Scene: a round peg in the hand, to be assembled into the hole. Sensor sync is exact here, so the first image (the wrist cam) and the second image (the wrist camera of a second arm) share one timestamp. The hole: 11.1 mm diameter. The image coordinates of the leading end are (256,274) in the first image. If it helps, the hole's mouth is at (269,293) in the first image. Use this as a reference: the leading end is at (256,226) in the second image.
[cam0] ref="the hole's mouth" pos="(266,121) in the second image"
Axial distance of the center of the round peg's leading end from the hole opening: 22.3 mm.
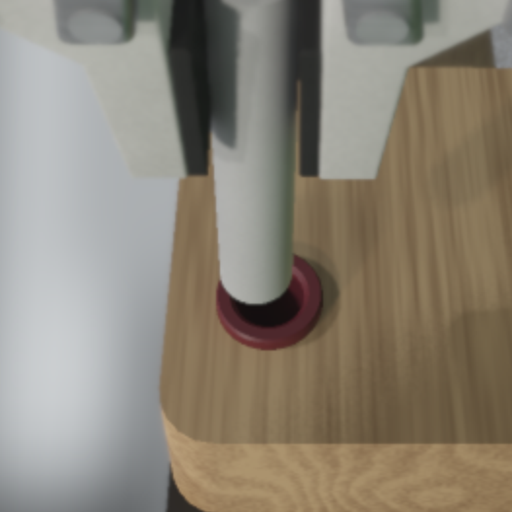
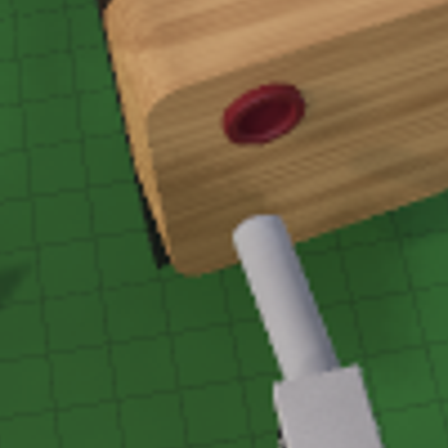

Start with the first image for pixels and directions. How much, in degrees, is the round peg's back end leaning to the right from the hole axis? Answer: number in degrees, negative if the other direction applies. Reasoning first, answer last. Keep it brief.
Leading end at (256,274)
50 mm back along its center line: (252,38)
If it were straight, that would be at (245,26)
The difference has a component of 6.7 px to the right
At about 9.38 px/mm, that's 6.7 / 9.38 = 0.7 mm
Its back end leans asin(0.7 / 50) = 1° that way, so its leading end points to the left
Final answer: 1

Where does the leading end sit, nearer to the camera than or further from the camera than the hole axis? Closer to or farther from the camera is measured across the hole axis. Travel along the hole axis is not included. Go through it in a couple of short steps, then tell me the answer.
The first image: leading end at (256,274), hole at (269,293)
The second image: leading end at (256,226), hole at (266,121)
Let g be the gap along the axis, d the offset away from the first image's camera, and s the offset to the right in the first image
s ≈ -1.8 mm
In the first image it looks 2.7 mm out along the axis: 0.51 g + 0.86 d + 0.01 s = 2.7
In the second image it looks 17.3 mm out along the axis: 0.85 g + 0.07 d + 0.52 s = 17.3
Solving: g = 22.3 mm, d = -10.1 mm
Final answer: nearer

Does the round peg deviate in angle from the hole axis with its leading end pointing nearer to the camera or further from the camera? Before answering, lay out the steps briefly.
If it were straight, the round peg would be seen about 31° from end-on
It's seen about 29° from end-on
Its back end leans 31 - 29 = 2° nearer to the camera, so its leading end points further from the camera
Final answer: further
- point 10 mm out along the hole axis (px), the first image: (268,259)
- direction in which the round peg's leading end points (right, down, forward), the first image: [-0.04, 0.65, 0.76]
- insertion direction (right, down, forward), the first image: [-0.02, 0.67, 0.74]
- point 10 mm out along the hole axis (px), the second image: (284,161)
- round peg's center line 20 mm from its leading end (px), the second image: (291,318)
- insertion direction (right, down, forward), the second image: [-0.36, -0.76, 0.53]
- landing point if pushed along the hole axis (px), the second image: (217,133)
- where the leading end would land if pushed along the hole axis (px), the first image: (259,351)

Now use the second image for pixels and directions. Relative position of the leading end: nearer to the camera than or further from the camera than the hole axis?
nearer

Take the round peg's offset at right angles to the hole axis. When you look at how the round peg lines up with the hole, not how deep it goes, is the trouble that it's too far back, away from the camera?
No
